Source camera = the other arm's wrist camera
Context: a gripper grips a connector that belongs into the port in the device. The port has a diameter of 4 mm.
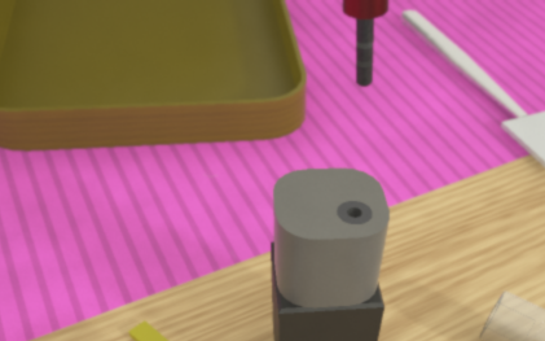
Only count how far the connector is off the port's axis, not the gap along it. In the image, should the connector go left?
No
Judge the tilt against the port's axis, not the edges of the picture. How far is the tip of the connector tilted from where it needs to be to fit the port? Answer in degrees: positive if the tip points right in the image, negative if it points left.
+5°
